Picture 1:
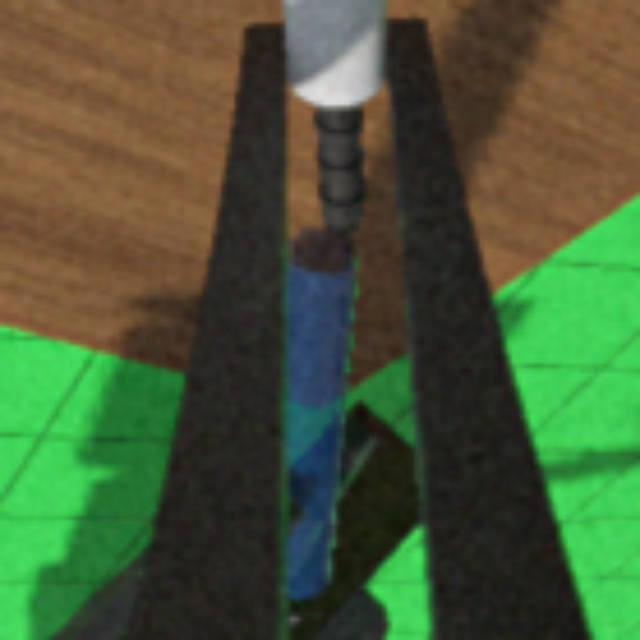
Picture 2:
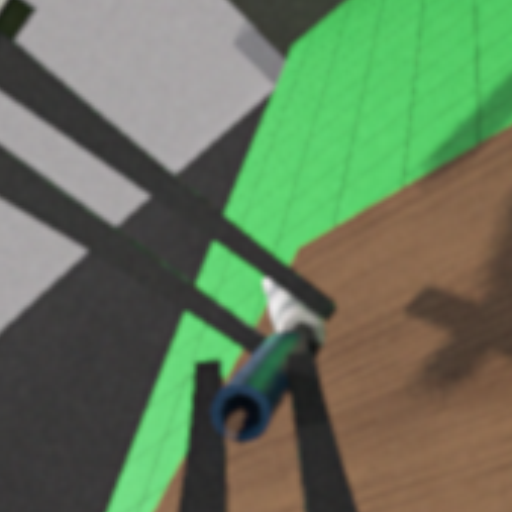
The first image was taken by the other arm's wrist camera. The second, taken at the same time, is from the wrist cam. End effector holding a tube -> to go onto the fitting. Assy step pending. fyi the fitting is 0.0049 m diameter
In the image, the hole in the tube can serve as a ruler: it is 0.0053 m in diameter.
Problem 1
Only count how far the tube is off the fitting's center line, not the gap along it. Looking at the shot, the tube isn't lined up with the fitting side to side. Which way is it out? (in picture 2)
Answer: Left
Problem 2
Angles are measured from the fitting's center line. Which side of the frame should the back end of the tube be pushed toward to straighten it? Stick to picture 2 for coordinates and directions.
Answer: Right
